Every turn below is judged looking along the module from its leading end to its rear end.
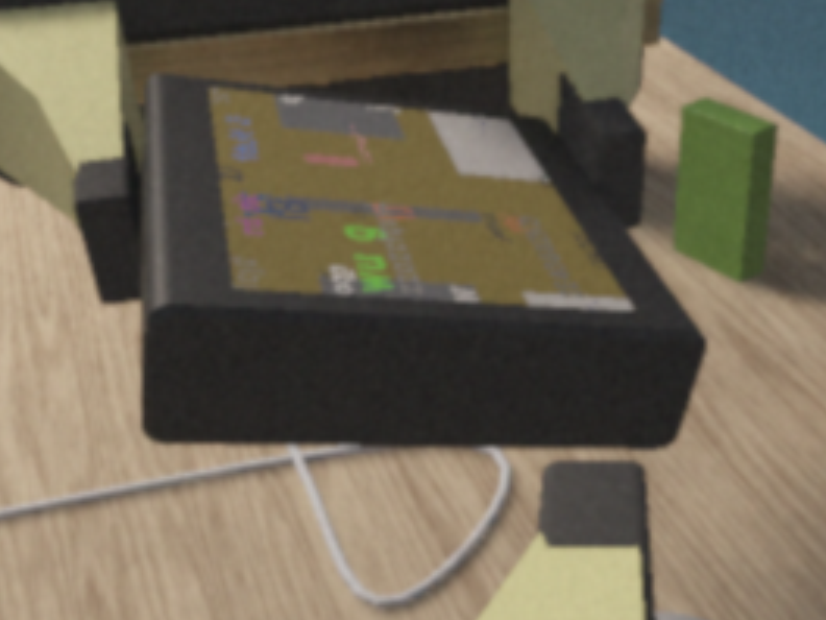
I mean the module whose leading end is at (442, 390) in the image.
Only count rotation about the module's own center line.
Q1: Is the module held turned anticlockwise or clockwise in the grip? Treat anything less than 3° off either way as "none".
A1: Clockwise
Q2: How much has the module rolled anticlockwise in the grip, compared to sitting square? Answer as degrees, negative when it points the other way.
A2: -14
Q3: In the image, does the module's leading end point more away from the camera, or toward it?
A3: Toward
